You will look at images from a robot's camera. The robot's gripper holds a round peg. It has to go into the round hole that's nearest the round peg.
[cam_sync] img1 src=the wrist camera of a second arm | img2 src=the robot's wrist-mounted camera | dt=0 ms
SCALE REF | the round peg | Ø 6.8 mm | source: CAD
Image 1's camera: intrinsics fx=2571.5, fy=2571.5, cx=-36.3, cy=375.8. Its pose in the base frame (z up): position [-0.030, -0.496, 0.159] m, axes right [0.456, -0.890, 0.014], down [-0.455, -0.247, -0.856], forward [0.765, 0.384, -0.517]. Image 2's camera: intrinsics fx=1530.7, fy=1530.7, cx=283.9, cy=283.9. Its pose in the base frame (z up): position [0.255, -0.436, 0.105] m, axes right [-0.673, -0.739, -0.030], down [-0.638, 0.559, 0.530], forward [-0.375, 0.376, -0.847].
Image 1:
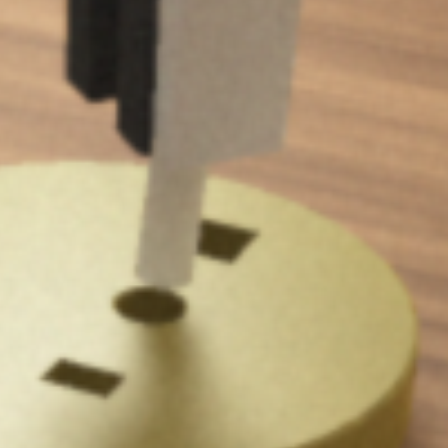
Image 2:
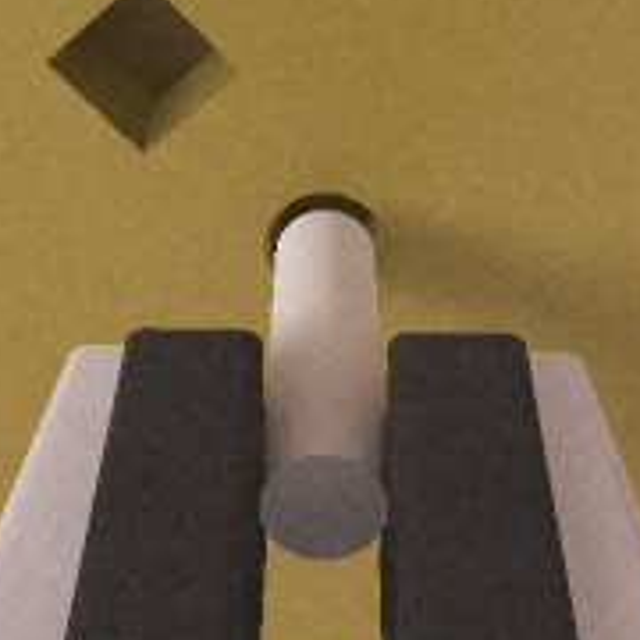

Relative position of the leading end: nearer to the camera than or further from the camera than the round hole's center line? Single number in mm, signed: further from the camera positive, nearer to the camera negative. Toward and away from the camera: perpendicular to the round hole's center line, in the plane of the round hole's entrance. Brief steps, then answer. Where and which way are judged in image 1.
Image 1: leading end at (163, 275), round hole at (150, 305)
Image 2: leading end at (325, 254), round hole at (326, 246)
Let g be the gap along the axis, d the offset away from image 1's camera, and s the offset to the right in image 1
s ≈ 1.3 mm
In image 1 it looks 3.6 mm out along the axis: 0.87 g + 0.49 d = 3.6
In image 2 it looks -0.1 mm across the axis (right is positive): -0.9 d + 0.44 s = -0.1
Solving: g = 3.7 mm, d = 0.7 mm
So: +0.7
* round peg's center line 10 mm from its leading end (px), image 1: (174, 198)
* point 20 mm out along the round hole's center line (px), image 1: (159, 151)
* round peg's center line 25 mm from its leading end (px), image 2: (323, 458)
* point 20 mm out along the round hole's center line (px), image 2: (324, 414)
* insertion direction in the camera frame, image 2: [0.03, -0.53, 0.85]
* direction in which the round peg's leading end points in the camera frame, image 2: [0.03, -0.46, 0.89]
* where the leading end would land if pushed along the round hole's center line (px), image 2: (325, 228)
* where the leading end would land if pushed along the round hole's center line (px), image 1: (161, 302)
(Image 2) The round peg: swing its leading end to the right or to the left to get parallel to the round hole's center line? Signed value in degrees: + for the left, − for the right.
0
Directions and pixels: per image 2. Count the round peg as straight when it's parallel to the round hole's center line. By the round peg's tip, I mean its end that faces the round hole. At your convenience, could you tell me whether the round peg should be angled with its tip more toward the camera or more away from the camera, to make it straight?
Toward
